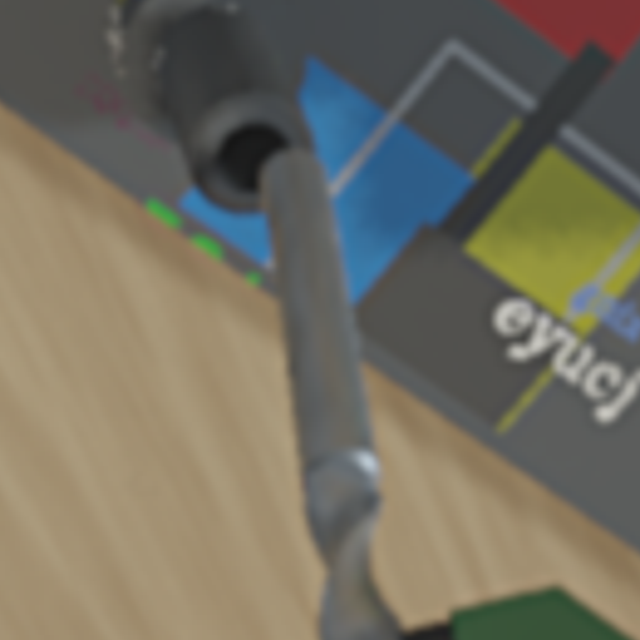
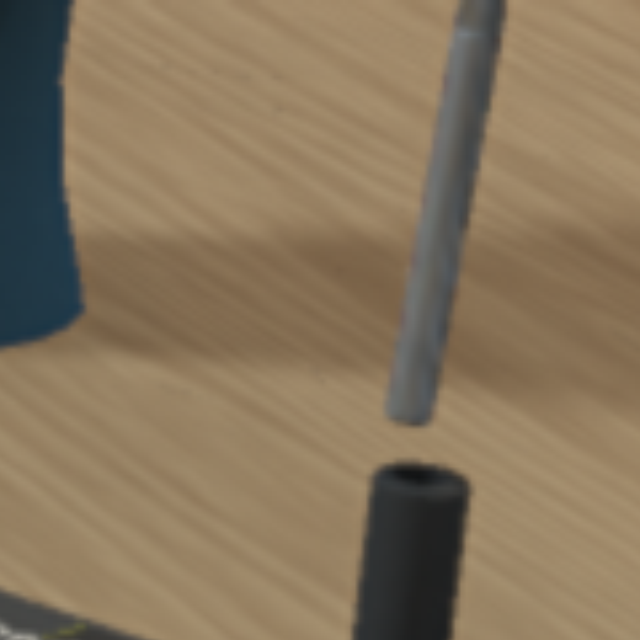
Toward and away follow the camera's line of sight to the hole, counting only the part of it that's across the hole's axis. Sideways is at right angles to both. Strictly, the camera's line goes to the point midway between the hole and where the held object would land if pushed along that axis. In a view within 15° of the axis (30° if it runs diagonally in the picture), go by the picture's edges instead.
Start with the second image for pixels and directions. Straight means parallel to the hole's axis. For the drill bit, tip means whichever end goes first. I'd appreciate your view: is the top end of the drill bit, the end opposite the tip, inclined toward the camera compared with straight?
No

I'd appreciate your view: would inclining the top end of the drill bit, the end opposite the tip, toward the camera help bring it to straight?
Yes

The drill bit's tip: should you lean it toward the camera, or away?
away

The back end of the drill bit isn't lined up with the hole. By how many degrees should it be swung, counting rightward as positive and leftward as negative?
-3°

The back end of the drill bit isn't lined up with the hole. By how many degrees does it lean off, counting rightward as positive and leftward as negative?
+3°

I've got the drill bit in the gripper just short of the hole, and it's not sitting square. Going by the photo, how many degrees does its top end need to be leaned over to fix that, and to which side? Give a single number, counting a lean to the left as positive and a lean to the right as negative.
3°

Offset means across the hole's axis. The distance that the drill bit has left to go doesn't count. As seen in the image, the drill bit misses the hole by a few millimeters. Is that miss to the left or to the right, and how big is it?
To the left, 1 mm

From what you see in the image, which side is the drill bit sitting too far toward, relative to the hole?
The left

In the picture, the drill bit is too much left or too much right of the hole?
Too much left
